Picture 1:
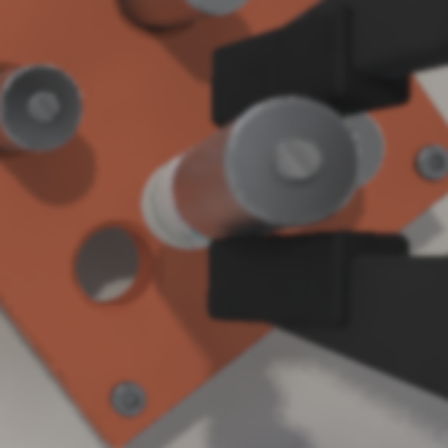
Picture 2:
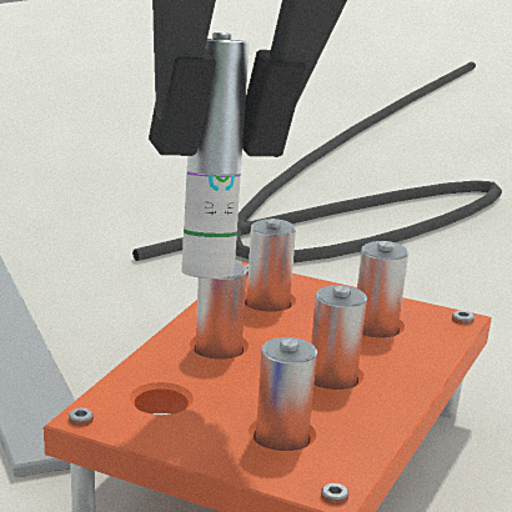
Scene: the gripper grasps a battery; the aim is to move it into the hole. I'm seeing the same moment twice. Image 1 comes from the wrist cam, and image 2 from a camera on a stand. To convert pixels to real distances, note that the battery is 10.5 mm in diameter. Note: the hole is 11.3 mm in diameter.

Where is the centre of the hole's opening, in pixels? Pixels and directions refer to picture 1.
(118, 267)
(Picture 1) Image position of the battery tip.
(187, 204)
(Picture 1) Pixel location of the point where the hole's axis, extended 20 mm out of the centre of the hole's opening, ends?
(175, 285)
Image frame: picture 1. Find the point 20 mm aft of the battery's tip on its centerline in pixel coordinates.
(226, 188)
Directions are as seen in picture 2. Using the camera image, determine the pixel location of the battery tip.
(207, 274)
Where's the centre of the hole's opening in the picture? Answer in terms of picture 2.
(161, 398)
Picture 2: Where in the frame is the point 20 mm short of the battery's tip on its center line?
(213, 171)
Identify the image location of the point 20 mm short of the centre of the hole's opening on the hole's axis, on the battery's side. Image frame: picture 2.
(162, 311)
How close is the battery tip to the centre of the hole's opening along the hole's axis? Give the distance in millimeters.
25.7 mm
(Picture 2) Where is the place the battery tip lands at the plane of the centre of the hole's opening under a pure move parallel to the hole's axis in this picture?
(203, 386)
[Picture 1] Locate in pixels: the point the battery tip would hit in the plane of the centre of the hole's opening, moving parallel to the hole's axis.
(111, 193)
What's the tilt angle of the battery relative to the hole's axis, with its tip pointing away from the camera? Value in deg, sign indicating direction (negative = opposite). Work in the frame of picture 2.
-15
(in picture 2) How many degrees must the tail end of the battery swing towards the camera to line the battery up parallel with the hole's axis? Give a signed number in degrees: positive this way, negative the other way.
15
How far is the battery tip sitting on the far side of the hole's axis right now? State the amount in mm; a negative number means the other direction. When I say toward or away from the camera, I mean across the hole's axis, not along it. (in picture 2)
5.5
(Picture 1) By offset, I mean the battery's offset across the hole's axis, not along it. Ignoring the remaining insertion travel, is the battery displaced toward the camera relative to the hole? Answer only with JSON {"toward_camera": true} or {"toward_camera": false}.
{"toward_camera": true}
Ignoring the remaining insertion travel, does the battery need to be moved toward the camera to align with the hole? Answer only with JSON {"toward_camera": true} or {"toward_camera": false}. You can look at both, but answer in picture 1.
{"toward_camera": false}
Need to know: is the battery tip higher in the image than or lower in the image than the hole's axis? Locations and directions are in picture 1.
higher
